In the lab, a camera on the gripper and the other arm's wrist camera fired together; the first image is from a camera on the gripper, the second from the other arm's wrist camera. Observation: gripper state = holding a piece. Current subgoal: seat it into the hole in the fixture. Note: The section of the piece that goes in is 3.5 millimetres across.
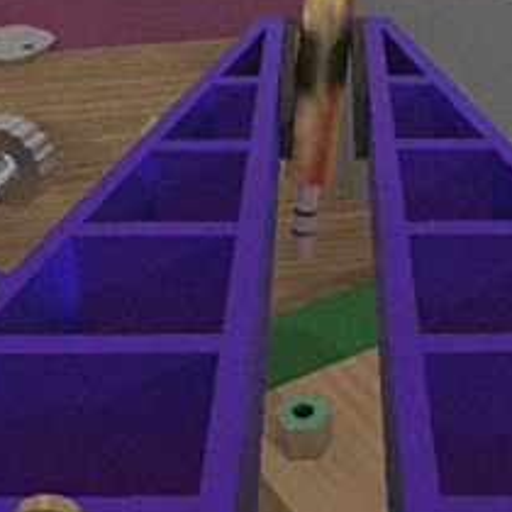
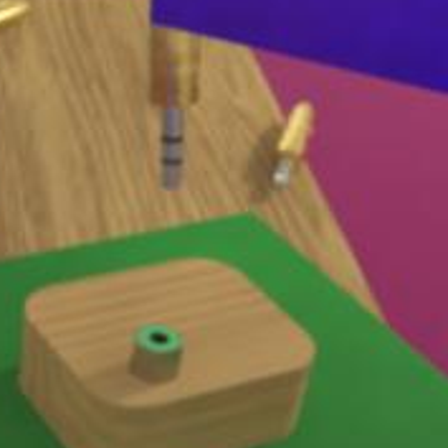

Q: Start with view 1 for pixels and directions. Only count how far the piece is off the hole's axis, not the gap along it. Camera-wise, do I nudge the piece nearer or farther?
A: nearer
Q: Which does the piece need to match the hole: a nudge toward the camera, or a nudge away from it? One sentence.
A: It needs a nudge toward the camera.
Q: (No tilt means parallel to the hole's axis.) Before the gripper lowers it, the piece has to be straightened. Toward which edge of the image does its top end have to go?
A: Left
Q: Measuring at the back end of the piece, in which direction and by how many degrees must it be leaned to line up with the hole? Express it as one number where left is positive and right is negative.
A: +7°
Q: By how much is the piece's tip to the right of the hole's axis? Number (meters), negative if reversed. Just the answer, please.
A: -0.0001
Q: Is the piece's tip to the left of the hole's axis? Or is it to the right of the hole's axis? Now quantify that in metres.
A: left, 0.0001 m
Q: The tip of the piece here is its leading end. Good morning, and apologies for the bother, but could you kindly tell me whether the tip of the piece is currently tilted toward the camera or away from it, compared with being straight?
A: Toward
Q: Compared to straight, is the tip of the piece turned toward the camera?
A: Yes
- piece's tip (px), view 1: [299, 257]
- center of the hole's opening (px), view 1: [303, 411]
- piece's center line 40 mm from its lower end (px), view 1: [328, 15]
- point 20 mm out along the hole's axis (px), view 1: [301, 312]
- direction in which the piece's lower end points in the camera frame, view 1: [-0.11, 0.95, 0.27]
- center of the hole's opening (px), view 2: [159, 338]
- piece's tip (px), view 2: [171, 187]
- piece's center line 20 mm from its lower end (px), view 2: [173, 59]
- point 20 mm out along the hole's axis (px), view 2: [175, 238]
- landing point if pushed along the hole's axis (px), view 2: [147, 337]
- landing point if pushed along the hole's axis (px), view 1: [302, 402]
